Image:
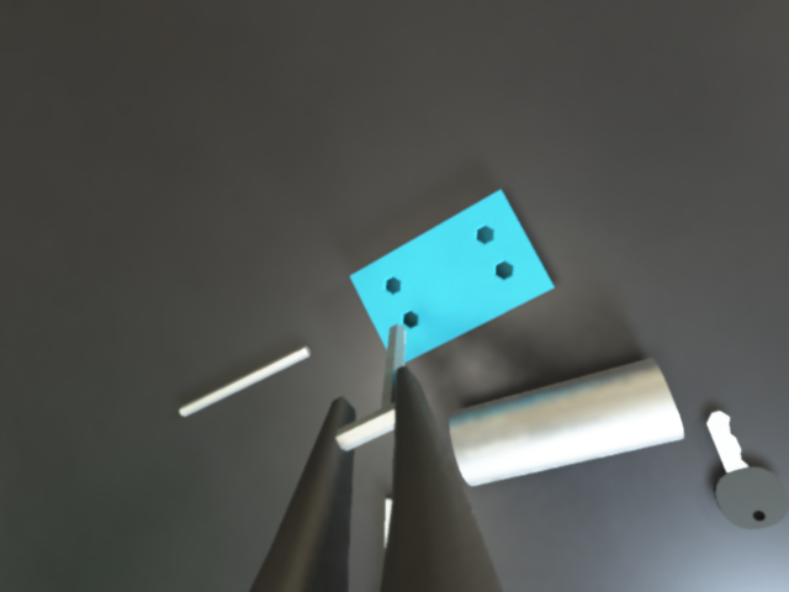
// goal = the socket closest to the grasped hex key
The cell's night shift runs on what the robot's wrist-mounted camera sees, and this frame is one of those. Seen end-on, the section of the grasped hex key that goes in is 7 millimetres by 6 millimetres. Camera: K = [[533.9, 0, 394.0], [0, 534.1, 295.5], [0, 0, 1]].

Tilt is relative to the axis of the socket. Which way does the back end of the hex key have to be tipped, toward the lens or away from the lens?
Away from the lens
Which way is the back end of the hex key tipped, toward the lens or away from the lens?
Toward the lens
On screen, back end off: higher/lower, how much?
Lower, 27°
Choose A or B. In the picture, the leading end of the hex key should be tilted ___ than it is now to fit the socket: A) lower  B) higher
A
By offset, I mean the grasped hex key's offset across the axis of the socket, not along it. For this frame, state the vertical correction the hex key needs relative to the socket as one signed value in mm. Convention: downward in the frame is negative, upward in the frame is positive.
+2.6 mm
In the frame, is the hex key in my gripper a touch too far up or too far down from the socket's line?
down
